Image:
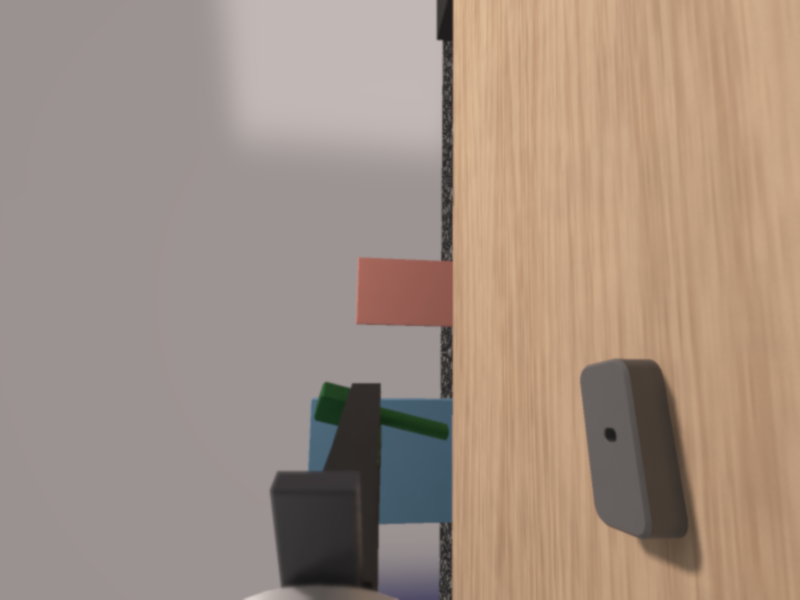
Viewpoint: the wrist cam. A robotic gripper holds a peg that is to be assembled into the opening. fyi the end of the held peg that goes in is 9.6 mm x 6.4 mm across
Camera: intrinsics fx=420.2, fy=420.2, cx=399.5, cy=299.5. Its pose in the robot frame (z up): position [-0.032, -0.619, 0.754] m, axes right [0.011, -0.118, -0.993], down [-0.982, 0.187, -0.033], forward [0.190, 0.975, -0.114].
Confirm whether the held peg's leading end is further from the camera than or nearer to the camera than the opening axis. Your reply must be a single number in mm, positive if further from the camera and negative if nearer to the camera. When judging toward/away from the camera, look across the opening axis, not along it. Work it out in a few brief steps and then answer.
Tip at [445, 432], opening at [609, 435]
Gap along the axis ≈ 86.4 mm
Pushed straight in, it lands at [608, 431]
Its miss has a component of 1.2 px further from the camera
Scale that way ≈ 1.13 px/mm
Offset = 1.2 / 1.13 = 1.1 mm
Answer: 1.1
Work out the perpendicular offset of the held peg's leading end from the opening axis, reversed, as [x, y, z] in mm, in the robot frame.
[-1.7, -1.3, 0.0]
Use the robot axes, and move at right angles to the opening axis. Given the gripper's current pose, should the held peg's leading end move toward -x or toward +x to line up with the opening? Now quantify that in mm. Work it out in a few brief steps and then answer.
Move toward the bottom of the picture ≈ 1.8 mm, along [-0.99, -0.12, 0.00]
Move further from the camera ≈ -1.1 mm, along [-0.12, 0.99, 0.00]
x: 1.8 × -0.99 + -1.1 × -0.12 = -1.6 mm
Answer: -x, 1.6 mm
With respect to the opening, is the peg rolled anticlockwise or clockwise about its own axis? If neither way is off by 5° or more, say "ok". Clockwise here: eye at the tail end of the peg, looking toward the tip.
Clockwise
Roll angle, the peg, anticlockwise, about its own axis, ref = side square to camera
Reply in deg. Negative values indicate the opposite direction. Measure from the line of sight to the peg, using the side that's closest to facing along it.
-31
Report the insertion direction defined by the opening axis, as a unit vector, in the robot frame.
[0.00, 0.00, -1.00]
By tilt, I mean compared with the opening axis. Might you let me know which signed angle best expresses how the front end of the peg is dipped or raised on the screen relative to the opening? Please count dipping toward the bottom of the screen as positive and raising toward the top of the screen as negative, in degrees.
+13°
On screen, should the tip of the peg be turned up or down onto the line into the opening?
up
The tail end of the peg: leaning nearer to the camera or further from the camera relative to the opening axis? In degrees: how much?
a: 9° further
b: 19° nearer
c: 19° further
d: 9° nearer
d
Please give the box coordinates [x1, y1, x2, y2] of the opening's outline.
[604, 428, 616, 442]
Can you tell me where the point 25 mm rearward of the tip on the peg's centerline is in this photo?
[398, 420]
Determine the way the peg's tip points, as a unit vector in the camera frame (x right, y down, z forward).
[0.94, 0.29, 0.18]
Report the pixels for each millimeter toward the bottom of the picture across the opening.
2.1
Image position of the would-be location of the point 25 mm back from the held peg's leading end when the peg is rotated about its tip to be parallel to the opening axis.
[396, 432]
